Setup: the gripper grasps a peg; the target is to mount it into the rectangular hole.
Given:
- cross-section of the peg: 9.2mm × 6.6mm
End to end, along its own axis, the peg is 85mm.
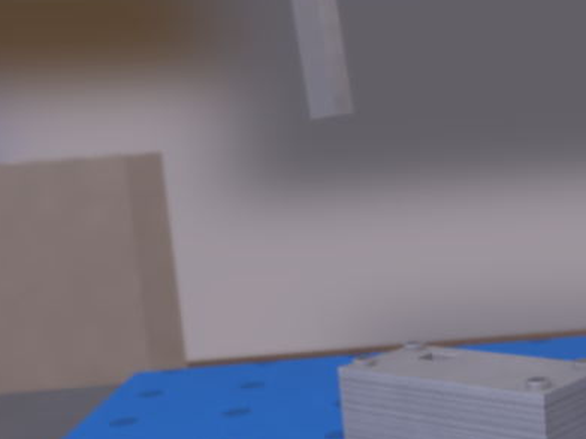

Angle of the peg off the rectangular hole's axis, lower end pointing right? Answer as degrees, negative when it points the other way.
4
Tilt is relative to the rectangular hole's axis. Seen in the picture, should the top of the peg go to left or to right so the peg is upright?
right
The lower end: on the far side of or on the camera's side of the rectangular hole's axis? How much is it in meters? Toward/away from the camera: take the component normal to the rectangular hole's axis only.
Camera's side, 0.0236 m
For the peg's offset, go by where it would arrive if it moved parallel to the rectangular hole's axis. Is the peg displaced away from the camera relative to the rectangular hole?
No
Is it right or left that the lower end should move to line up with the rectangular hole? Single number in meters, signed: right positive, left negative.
0.0232
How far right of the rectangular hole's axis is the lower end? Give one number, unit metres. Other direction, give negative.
-0.0232
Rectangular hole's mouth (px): (436, 356)
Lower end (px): (332, 116)
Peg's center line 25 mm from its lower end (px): (316, 19)
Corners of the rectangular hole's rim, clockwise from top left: (414, 357), (431, 352), (458, 355), (441, 361)
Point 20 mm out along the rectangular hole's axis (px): (431, 290)
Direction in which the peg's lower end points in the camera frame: [0.14, 0.98, 0.16]
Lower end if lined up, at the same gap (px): (417, 111)
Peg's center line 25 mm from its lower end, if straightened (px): (323, 18)
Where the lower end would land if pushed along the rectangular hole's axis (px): (356, 382)
